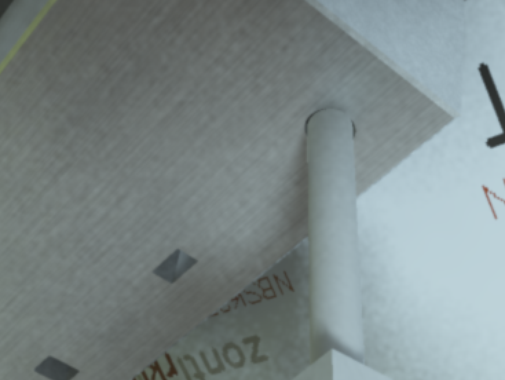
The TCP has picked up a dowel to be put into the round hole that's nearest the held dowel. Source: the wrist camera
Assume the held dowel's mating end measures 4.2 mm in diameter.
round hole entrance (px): (330, 129)
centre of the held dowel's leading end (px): (330, 126)
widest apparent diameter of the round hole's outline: 51 px
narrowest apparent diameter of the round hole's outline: 40 px
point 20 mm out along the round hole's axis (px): (307, 286)
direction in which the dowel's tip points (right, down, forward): [-0.04, -0.77, 0.64]
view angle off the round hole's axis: 40 degrees
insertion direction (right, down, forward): [0.07, -0.77, 0.64]
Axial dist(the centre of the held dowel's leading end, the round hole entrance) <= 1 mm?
yes
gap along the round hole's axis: 0.4 mm
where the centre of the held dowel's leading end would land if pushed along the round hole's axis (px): (330, 124)
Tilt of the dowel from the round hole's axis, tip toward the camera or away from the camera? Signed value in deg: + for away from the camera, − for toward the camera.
1
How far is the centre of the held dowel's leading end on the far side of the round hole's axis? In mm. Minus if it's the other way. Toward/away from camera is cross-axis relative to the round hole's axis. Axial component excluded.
-0.6
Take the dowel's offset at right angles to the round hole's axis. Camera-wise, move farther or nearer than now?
Farther
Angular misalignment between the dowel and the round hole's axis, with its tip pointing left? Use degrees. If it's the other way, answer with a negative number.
6
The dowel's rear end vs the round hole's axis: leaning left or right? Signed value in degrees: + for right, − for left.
6
